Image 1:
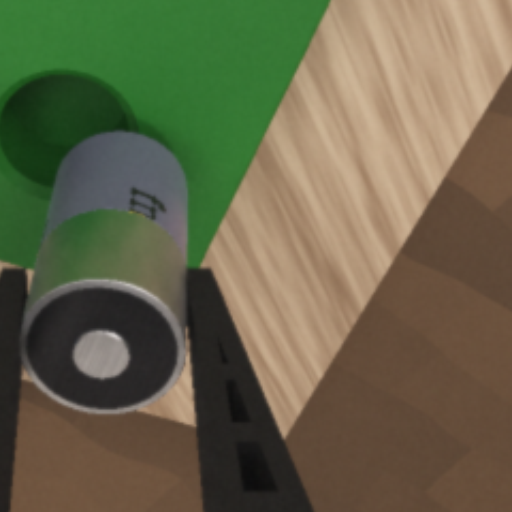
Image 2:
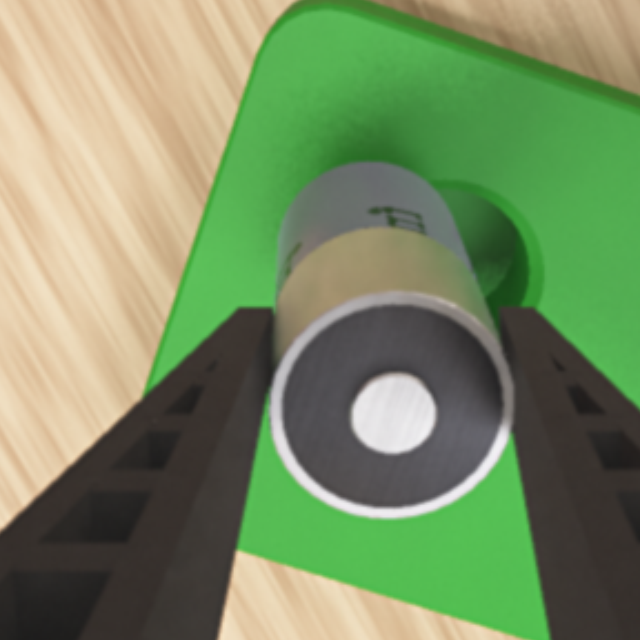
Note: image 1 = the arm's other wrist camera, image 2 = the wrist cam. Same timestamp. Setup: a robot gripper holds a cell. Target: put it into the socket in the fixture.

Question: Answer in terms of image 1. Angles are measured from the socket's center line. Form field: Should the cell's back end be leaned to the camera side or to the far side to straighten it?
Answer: The back end should be leaned 2.4° to the far side.
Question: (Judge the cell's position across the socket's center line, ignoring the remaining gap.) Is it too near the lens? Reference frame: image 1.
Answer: No
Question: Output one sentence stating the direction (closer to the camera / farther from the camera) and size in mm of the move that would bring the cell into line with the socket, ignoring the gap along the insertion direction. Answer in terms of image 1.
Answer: Move it 6.5 mm closer to the camera.
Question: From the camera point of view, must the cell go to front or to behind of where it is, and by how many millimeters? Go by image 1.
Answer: To front, 6.5 mm
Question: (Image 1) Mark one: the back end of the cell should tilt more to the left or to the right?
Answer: right
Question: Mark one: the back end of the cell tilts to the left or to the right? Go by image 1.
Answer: left
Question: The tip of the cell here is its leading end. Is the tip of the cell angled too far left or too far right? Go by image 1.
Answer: Too far right
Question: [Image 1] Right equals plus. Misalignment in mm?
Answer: 12.0 mm
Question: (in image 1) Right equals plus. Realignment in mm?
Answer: -12.0 mm
